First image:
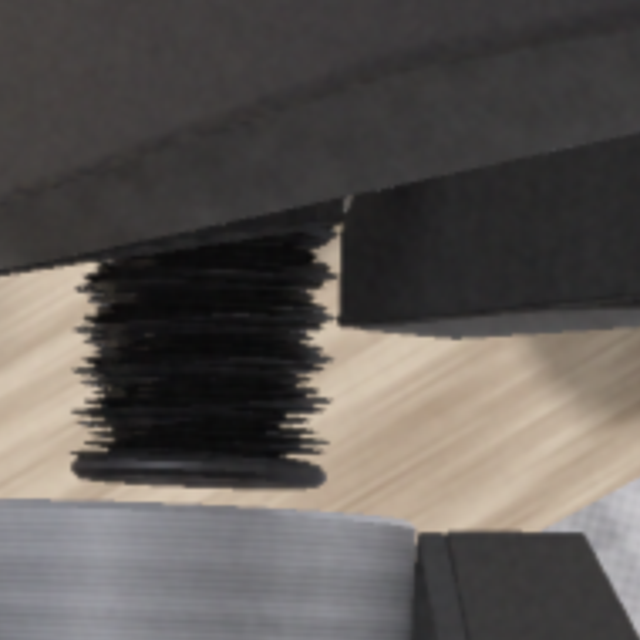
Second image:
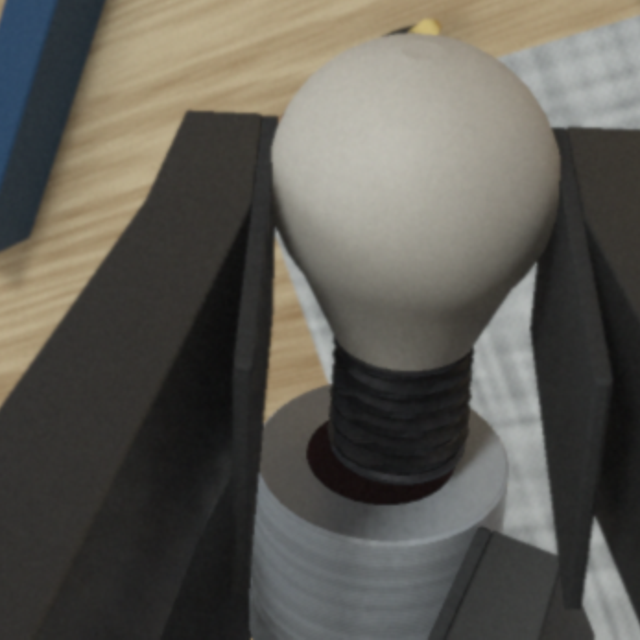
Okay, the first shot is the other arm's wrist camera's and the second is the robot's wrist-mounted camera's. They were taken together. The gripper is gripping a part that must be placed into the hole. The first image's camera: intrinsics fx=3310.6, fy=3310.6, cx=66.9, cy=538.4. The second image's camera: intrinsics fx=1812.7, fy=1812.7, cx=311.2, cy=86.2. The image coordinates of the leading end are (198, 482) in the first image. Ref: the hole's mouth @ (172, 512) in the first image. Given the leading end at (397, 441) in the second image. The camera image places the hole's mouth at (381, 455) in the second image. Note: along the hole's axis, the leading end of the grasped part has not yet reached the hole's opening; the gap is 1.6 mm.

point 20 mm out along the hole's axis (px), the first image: (188, 132)
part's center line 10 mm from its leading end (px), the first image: (205, 293)
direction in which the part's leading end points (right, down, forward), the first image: [-0.04, 1.00, -0.03]
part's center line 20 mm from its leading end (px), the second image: (408, 273)
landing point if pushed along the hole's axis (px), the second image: (396, 455)
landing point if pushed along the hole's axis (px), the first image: (196, 514)

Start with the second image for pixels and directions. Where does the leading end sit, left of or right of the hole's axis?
right

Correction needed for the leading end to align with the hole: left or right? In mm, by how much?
left, 2 mm

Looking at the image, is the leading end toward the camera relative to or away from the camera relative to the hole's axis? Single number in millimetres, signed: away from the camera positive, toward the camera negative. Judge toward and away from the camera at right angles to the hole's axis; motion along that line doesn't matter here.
0
